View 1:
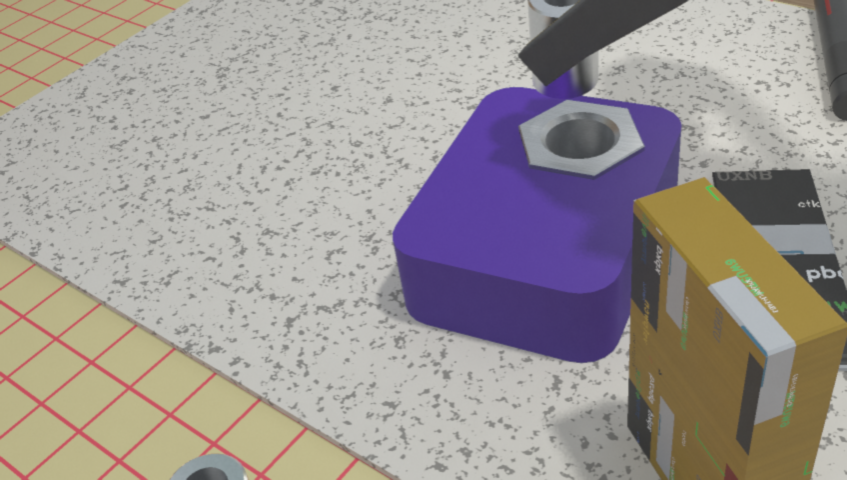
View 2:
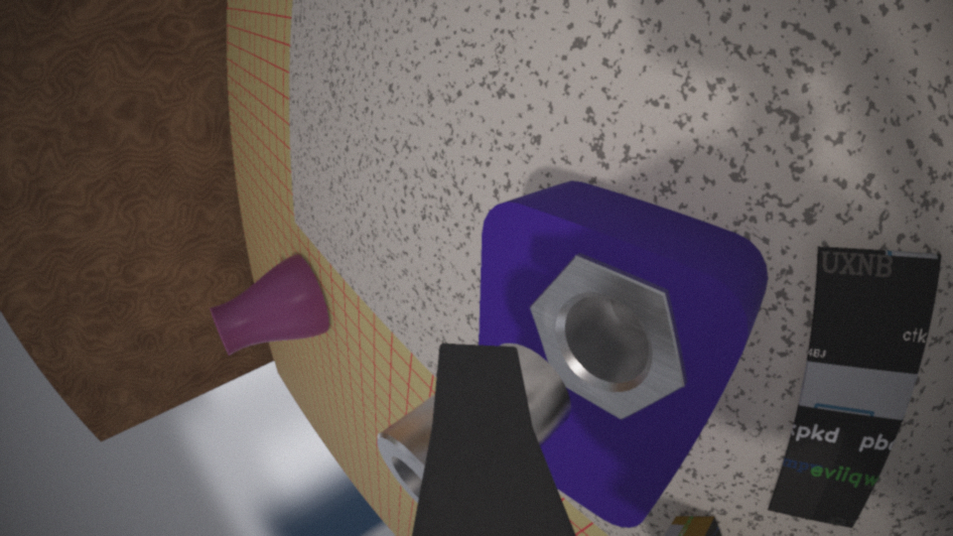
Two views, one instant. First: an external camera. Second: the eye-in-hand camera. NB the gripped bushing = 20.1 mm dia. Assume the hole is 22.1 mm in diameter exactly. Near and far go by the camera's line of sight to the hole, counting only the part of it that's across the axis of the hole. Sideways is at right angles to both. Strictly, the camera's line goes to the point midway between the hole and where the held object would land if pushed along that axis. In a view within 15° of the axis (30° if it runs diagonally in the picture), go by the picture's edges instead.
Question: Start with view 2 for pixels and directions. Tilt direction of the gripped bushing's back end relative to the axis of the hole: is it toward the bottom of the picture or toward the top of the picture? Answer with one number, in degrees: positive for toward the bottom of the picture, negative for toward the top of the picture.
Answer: 3

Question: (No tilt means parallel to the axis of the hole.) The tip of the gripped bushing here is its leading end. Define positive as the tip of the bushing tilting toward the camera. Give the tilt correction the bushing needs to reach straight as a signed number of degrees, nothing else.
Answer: -3

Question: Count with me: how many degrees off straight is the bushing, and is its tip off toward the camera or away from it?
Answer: 3 degrees, toward the camera.

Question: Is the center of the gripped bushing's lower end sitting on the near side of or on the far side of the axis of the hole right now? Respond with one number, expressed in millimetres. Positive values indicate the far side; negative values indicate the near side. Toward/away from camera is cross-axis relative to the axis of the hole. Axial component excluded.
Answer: 2

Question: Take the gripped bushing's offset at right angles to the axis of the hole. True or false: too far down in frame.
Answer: False
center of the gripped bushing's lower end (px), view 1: (565, 78)
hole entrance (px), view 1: (579, 134)
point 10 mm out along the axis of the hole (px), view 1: (579, 108)
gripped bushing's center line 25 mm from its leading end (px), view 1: (563, 7)
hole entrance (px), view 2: (601, 344)
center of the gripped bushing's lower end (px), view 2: (528, 387)
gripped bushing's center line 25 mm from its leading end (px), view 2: (432, 469)
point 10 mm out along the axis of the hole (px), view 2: (576, 367)
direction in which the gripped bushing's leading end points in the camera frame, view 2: [0.69, -0.40, 0.61]
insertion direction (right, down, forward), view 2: [0.71, -0.33, 0.63]
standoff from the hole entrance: 21 mm
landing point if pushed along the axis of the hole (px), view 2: (585, 339)
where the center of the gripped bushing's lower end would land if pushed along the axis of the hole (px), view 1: (566, 134)

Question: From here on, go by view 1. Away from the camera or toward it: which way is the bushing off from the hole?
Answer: away

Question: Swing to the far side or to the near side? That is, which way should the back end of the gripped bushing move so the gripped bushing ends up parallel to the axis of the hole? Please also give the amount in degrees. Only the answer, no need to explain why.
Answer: far side, 4°

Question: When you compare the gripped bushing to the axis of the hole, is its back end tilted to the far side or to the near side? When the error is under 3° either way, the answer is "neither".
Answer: near side
